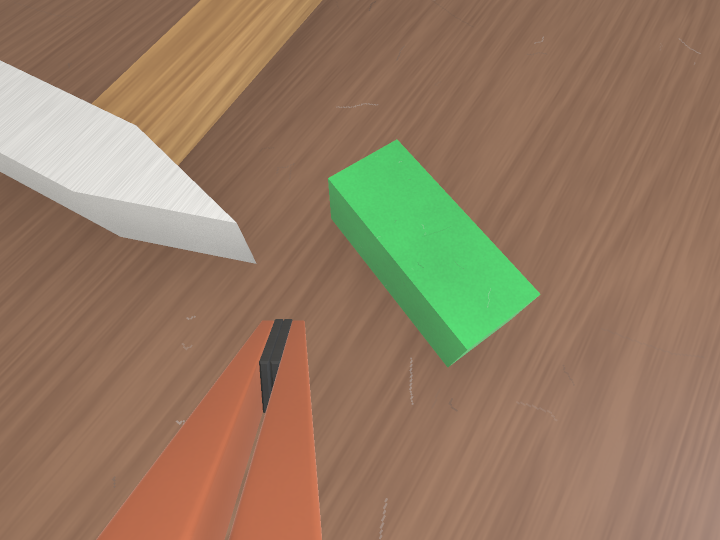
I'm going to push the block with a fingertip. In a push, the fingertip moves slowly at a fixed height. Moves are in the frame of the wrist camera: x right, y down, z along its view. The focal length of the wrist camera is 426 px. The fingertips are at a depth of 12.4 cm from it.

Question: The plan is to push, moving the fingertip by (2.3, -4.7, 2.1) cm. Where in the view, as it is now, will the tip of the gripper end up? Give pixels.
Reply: (362, 194)

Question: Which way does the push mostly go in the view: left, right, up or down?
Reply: up

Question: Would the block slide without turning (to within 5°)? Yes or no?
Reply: No
